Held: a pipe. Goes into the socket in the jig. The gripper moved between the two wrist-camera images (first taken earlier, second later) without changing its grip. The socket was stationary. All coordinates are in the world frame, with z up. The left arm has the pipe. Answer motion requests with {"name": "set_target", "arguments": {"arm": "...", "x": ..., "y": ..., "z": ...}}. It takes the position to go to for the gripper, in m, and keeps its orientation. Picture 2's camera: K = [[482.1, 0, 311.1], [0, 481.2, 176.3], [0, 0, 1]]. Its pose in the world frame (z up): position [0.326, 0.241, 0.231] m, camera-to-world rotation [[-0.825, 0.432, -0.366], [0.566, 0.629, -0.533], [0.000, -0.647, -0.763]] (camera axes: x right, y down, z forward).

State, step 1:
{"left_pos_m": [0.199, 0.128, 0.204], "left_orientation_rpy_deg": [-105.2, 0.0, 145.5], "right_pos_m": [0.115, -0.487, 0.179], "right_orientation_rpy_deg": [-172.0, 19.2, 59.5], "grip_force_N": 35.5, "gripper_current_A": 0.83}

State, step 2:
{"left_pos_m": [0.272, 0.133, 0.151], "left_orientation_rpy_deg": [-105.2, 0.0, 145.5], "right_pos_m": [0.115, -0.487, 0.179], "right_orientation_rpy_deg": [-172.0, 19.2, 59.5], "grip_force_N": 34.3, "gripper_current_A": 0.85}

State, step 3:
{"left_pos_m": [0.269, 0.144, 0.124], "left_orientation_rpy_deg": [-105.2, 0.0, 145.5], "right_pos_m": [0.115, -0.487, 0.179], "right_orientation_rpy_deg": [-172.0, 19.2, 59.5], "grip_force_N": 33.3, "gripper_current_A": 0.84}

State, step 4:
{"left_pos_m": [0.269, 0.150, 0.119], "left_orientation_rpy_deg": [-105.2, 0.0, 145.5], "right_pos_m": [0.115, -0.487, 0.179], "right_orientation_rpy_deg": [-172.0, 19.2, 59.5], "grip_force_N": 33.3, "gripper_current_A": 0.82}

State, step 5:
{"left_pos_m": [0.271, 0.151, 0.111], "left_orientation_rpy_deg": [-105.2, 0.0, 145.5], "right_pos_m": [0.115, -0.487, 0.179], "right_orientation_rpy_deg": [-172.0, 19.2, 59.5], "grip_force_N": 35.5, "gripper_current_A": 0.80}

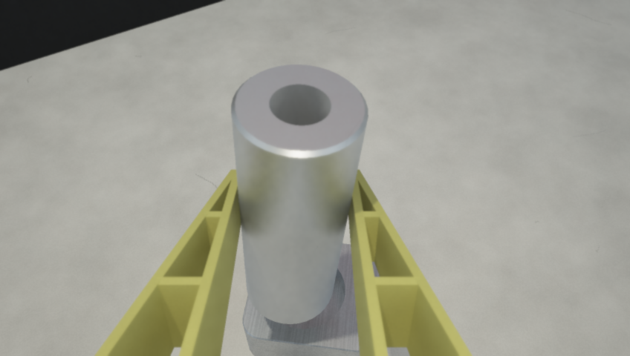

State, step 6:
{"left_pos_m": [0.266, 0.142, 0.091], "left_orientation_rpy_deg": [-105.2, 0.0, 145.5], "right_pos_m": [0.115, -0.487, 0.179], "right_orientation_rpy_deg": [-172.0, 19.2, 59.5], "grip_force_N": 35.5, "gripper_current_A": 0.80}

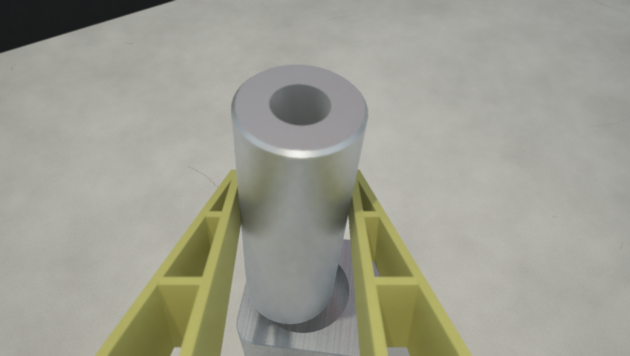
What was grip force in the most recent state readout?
35.5 N
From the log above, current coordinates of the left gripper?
[0.266, 0.142, 0.091]
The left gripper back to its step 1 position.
{"name": "set_target", "arguments": {"arm": "left", "x": 0.199, "y": 0.128, "z": 0.204}}
